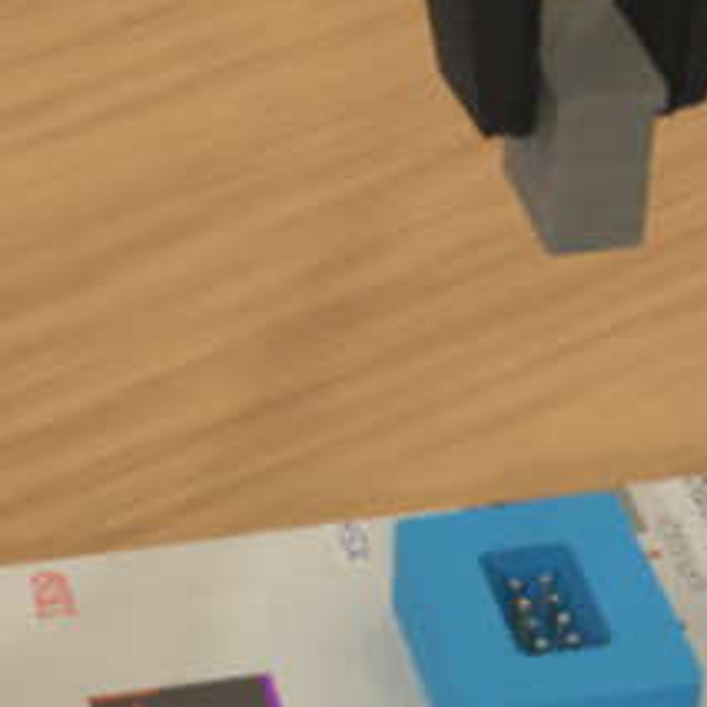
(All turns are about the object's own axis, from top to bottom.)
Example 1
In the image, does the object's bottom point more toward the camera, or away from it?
away
